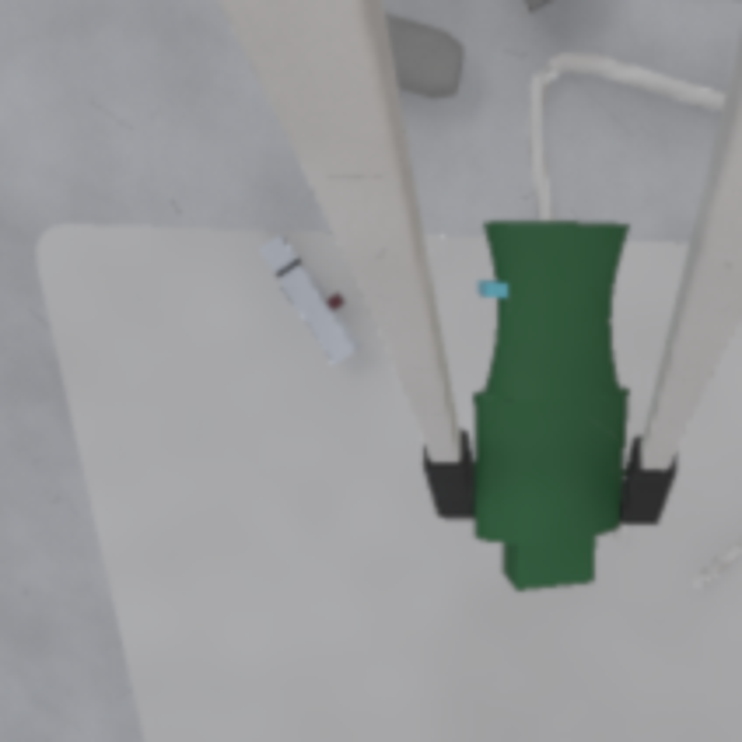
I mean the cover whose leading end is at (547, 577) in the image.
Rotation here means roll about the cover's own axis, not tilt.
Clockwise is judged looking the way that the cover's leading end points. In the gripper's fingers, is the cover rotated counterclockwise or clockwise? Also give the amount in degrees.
19 deg counterclockwise
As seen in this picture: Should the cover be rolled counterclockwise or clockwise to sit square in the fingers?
Clockwise
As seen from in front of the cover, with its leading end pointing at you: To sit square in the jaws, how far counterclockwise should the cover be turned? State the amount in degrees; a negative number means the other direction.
19
